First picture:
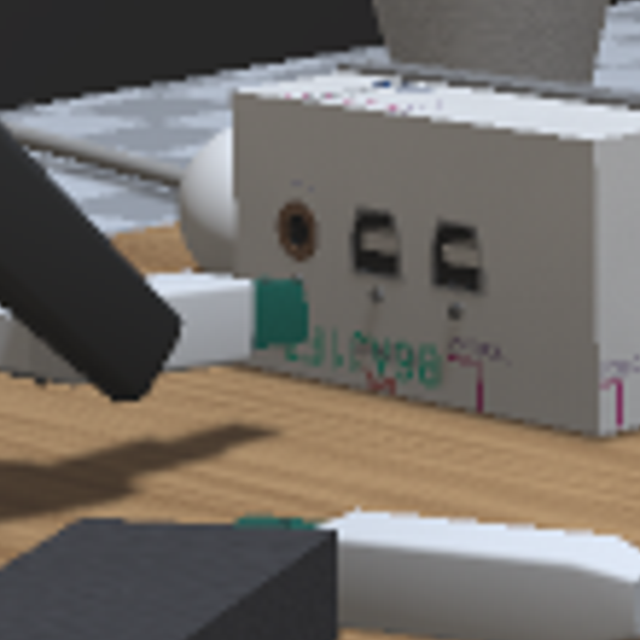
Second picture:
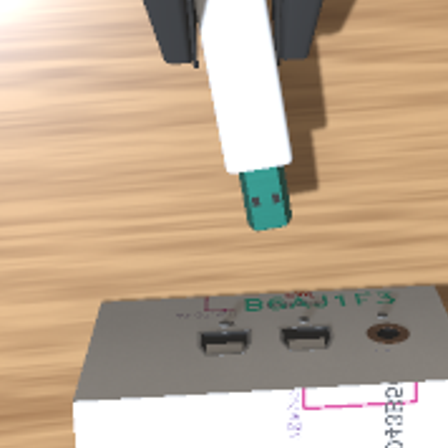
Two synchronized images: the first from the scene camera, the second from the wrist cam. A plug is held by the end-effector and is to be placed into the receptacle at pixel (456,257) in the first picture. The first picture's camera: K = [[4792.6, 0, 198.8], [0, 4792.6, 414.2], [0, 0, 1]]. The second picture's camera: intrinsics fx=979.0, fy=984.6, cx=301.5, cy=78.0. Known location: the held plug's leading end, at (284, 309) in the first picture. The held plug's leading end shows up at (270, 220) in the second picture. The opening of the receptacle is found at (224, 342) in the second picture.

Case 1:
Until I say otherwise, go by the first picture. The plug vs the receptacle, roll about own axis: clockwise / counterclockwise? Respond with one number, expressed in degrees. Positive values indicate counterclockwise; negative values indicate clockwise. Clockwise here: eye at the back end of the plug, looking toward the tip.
0
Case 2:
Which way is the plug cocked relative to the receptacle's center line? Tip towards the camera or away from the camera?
Away
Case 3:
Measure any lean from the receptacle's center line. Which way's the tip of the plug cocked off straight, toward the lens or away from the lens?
Away
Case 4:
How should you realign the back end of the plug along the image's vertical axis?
Tilt it down
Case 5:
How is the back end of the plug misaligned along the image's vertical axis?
Tilted up
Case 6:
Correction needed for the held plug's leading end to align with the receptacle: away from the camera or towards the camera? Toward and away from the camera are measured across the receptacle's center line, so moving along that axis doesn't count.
Towards
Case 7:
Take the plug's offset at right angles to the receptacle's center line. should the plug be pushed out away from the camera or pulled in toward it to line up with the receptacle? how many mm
pulled in toward the camera, 10 mm
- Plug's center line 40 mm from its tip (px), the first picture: (59, 336)
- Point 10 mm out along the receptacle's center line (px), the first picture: (397, 268)
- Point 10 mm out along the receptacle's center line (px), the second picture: (222, 289)
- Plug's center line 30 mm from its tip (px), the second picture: (241, 60)
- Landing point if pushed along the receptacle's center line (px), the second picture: (273, 328)
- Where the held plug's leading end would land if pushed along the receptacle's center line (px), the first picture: (408, 284)
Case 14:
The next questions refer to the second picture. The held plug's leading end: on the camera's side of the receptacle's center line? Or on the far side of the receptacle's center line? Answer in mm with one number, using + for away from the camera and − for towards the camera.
+4
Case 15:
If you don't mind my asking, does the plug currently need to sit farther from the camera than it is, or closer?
closer
